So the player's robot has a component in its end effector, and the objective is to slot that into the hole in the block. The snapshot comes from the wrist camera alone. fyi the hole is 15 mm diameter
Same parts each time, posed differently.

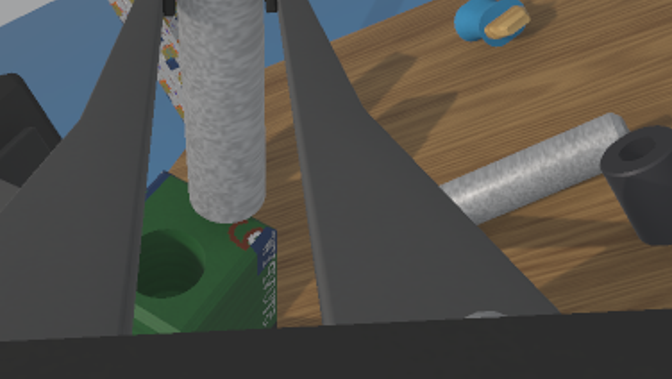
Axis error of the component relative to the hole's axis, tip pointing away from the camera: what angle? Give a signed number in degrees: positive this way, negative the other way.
0

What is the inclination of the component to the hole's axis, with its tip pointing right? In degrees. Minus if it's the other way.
0
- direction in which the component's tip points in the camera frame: [0.00, 0.81, 0.58]

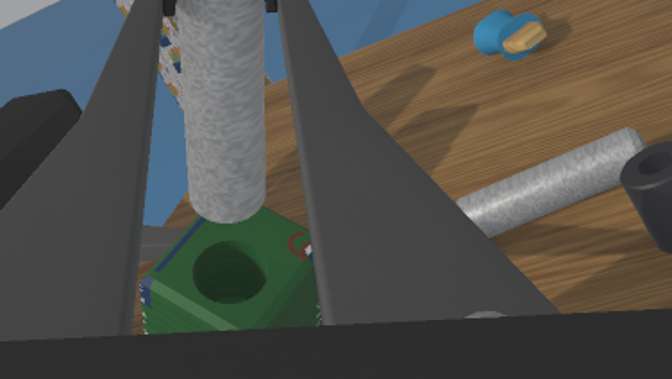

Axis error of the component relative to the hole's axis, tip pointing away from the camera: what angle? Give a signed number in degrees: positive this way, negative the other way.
0

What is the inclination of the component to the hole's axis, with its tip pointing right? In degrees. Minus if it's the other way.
0
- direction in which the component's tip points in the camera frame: [0.00, 0.81, 0.58]

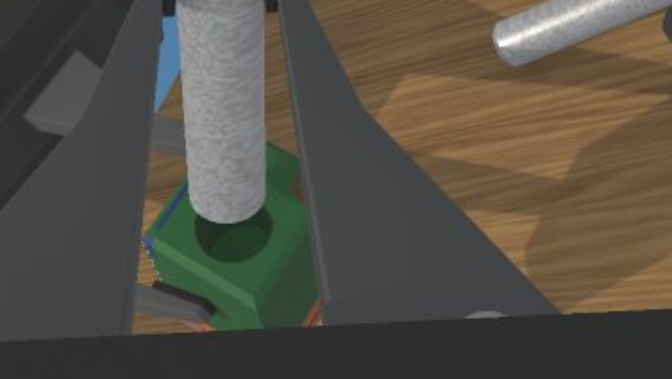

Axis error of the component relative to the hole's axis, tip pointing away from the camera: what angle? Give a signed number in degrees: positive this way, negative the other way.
-14

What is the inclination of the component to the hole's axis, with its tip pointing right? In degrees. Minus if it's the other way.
-10
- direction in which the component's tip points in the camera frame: [0.00, 0.81, 0.58]

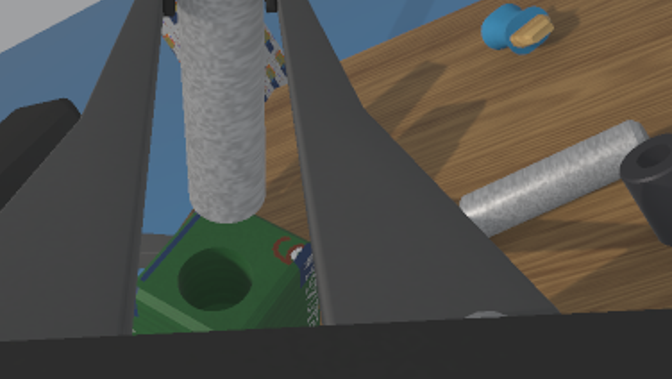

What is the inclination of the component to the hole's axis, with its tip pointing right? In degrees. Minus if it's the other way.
-2
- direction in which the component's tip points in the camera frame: [0.00, 0.81, 0.58]

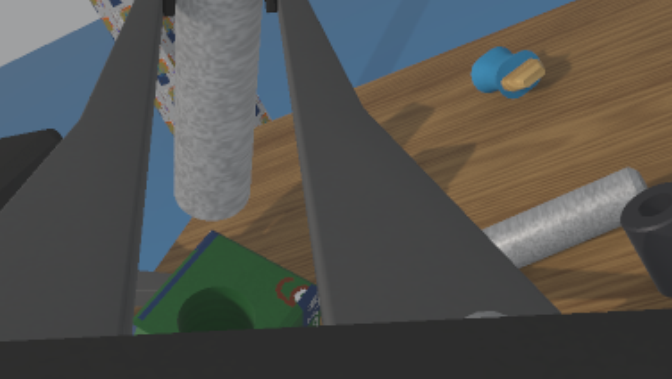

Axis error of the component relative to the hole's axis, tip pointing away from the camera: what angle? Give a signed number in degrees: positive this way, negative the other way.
3

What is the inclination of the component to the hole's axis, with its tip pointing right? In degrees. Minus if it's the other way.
-3
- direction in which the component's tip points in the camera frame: [-0.06, 0.80, 0.59]
